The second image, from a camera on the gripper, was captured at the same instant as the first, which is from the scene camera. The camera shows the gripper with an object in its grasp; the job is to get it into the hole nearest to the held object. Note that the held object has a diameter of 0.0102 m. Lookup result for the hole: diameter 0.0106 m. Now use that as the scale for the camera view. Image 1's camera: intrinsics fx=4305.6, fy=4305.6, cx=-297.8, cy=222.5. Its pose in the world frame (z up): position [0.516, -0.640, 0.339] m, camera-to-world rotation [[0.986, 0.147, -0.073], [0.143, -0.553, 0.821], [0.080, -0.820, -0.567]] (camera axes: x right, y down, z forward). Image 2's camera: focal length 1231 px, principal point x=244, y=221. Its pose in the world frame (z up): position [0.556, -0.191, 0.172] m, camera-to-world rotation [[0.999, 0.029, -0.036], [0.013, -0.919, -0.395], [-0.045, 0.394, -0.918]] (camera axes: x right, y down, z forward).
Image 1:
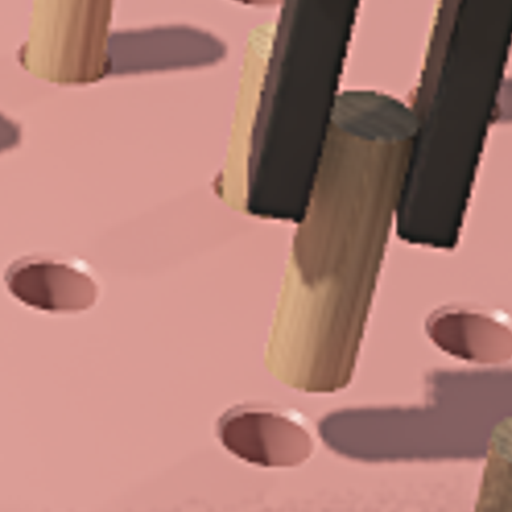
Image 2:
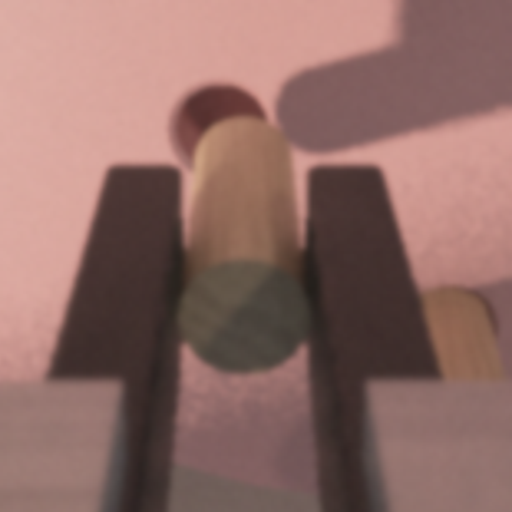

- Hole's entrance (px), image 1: x=268, y=434
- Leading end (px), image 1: x=308, y=365
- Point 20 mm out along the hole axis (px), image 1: x=295, y=294
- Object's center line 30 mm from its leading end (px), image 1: x=363, y=149
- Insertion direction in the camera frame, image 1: [-0.08, 0.82, 0.57]
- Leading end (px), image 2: x=244, y=163
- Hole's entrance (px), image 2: x=222, y=131
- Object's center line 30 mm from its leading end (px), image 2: x=244, y=292
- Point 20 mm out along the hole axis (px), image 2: x=209, y=199
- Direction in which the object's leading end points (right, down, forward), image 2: [0.00, -0.39, 0.92]
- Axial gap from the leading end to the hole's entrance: 10 mm
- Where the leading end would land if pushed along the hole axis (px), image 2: x=248, y=130
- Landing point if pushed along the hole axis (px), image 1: x=293, y=437
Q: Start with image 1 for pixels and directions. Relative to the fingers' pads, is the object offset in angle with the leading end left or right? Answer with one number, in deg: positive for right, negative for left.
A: 0.0
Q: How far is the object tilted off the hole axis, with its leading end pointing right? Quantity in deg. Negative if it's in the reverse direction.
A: -2.5
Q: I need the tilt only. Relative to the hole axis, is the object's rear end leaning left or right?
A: Right
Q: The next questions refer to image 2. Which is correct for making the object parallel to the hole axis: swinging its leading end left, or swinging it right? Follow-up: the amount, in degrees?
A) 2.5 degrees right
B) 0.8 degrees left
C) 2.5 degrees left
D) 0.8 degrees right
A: A
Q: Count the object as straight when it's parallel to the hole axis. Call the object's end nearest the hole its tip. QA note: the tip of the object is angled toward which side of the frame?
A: Left
